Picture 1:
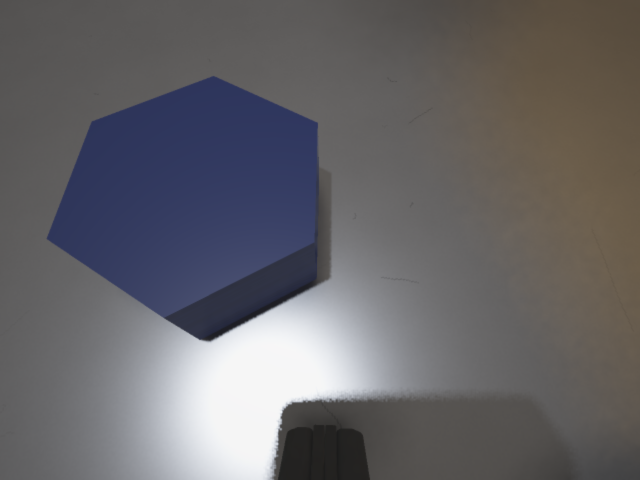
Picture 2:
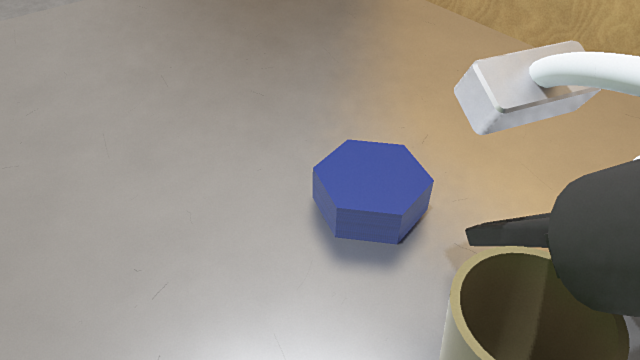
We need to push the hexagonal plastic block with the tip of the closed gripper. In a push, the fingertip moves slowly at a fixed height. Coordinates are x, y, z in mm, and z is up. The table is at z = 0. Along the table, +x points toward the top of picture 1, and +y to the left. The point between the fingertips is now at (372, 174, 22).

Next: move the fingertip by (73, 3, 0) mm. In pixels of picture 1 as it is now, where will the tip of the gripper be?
(312, 177)

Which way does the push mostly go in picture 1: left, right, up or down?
up

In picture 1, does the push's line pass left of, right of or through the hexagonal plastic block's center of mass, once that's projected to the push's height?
Right of it

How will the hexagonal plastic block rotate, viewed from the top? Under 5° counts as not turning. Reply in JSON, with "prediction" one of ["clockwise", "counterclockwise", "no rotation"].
{"prediction": "counterclockwise"}

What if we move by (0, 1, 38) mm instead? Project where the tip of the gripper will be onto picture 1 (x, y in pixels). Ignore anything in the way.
(316, 464)
